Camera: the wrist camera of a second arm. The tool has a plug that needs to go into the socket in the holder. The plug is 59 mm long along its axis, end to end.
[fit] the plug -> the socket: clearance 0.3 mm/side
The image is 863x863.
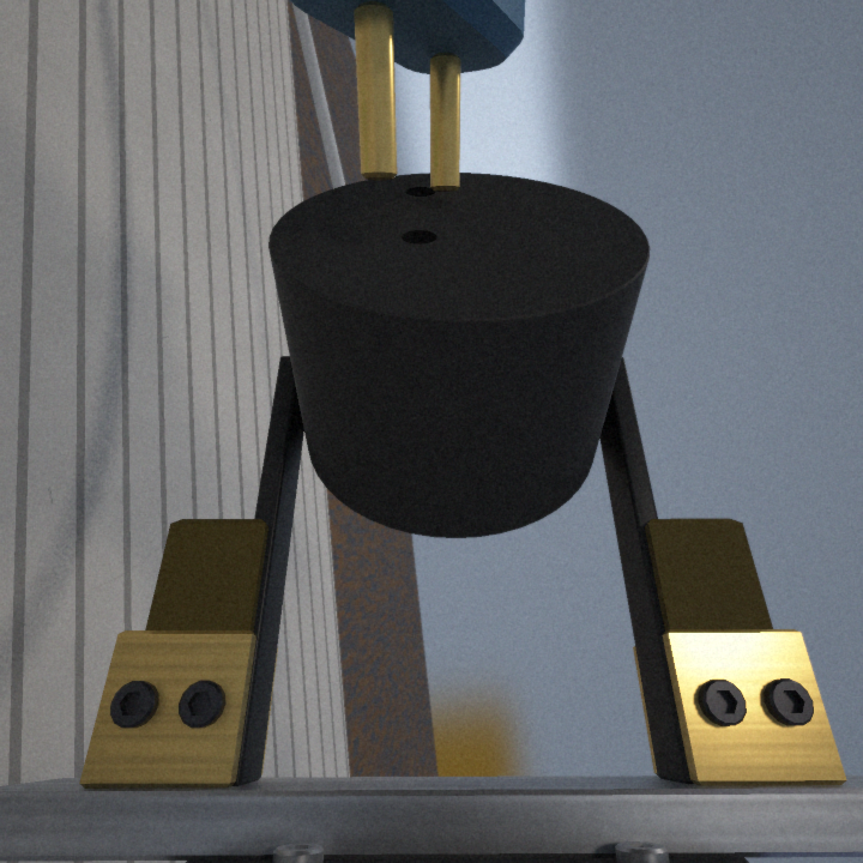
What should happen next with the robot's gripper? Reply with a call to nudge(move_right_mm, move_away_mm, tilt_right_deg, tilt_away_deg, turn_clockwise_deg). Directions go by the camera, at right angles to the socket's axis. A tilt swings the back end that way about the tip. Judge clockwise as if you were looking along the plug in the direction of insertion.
nudge(0.6, 4.9, 0, -22, -26)
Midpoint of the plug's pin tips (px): (415, 185)
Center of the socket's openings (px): (419, 212)
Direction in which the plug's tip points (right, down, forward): [0.01, 0.94, 0.33]
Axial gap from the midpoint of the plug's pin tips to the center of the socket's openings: 5.3 mm
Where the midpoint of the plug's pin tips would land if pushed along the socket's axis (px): (416, 224)
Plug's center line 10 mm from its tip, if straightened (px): (414, 100)
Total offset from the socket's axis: 4.9 mm
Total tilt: 21.8°
